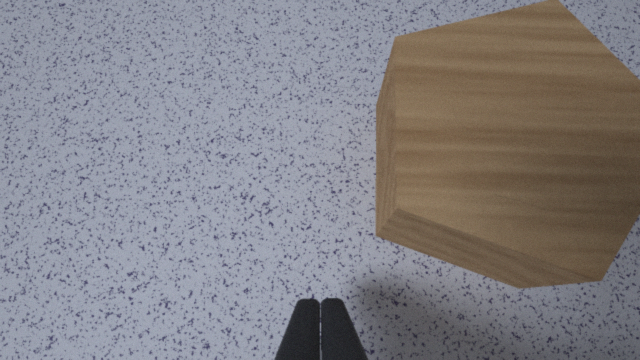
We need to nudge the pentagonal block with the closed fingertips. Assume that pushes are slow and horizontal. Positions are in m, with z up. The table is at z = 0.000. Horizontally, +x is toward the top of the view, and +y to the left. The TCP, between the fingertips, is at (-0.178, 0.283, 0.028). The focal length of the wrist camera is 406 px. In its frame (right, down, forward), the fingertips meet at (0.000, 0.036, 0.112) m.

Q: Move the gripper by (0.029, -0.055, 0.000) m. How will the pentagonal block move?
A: It slides, and turns counterclockwise by about 20° (seen from above).

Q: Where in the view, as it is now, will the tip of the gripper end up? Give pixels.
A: (505, 208)
